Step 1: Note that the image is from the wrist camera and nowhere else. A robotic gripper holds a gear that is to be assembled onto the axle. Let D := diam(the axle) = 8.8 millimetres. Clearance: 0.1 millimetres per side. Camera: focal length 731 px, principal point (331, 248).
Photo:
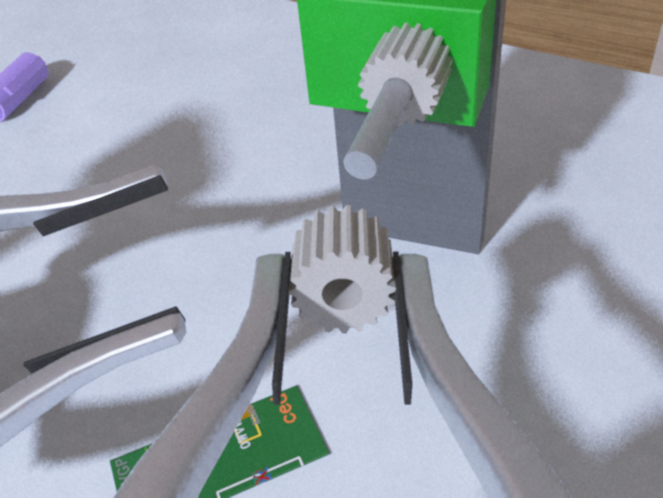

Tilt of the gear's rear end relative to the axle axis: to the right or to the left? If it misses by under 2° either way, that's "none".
right
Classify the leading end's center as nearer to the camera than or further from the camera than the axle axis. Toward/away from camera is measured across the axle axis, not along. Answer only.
further
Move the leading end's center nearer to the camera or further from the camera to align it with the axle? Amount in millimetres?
nearer, 5 mm
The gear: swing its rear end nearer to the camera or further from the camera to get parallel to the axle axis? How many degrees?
further, 16°
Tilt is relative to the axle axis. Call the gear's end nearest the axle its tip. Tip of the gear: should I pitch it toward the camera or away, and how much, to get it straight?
Toward, 16°
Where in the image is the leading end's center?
(342, 246)
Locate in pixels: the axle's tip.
(360, 165)
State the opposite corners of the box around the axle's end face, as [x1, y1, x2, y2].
[343, 151, 376, 179]
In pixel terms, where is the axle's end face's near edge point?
(365, 153)
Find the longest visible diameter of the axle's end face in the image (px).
35 px
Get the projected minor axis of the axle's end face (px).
25 px
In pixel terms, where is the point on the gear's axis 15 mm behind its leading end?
(342, 286)
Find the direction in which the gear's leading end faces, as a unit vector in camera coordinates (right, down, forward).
[0.01, -0.60, 0.80]
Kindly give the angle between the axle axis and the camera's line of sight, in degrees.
43°
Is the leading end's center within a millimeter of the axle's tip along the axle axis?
no
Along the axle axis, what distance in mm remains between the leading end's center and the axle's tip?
23 mm
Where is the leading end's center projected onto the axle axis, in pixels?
(329, 225)
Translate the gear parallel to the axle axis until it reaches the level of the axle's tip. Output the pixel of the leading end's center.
(370, 186)
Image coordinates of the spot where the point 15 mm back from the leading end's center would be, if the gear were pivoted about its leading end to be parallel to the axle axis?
(320, 291)
